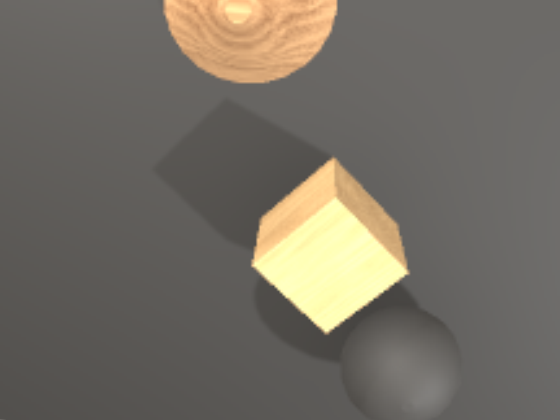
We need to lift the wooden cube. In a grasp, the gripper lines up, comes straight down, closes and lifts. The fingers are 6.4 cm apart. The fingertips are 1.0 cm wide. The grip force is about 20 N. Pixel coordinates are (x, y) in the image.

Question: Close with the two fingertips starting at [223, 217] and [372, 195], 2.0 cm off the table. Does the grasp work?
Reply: No.
